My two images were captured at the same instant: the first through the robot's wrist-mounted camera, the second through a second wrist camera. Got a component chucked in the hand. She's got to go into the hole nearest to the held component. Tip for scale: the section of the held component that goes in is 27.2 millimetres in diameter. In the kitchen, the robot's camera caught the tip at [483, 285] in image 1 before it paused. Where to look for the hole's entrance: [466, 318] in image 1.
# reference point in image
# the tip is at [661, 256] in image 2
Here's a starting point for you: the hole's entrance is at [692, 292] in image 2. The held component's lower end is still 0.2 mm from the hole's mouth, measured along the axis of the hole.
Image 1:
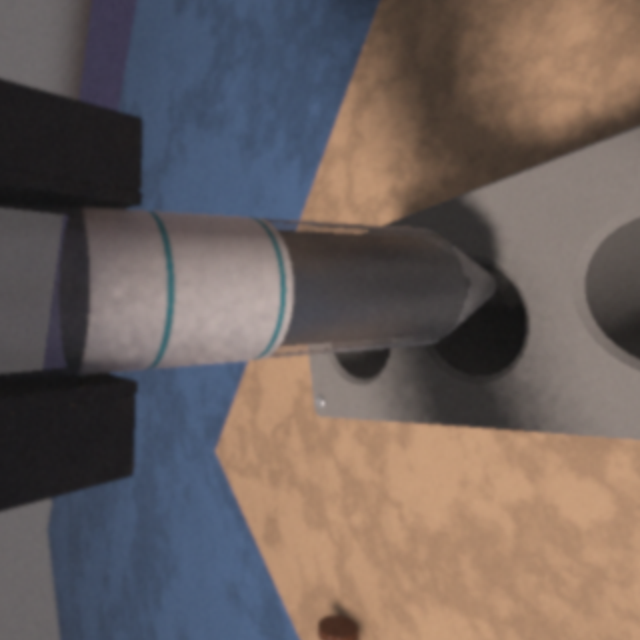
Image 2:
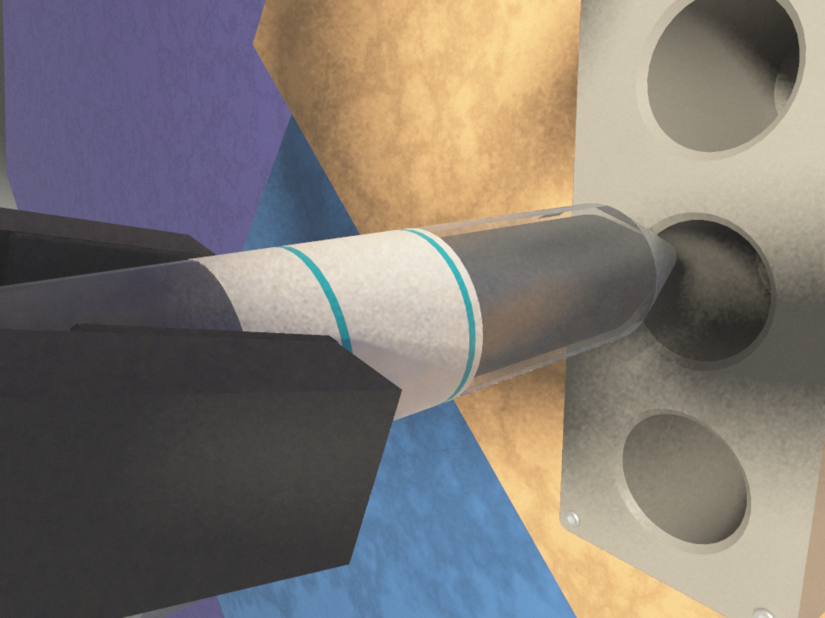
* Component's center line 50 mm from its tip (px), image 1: [327, 286]
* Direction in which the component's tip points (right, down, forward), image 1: [0.89, 0.03, 0.46]
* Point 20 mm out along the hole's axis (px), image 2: [637, 308]
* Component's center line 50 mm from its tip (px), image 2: [501, 296]
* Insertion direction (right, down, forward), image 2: [0.78, -0.17, 0.60]
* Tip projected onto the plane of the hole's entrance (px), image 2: [662, 256]
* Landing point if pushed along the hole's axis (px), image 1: [484, 285]
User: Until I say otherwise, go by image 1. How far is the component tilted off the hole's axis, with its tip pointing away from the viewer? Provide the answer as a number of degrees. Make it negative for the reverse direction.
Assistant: -1
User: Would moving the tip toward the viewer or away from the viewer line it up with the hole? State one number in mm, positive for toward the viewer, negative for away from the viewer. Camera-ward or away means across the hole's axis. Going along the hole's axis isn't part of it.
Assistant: -6
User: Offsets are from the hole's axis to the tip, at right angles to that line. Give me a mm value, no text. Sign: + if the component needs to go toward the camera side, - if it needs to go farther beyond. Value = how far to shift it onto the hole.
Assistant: -6
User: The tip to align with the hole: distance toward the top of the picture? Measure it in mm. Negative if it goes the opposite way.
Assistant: -8
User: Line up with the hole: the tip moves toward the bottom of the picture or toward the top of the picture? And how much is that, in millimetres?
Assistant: Down, 8 mm
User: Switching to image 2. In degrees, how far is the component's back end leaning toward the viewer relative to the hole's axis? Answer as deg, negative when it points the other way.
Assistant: 0
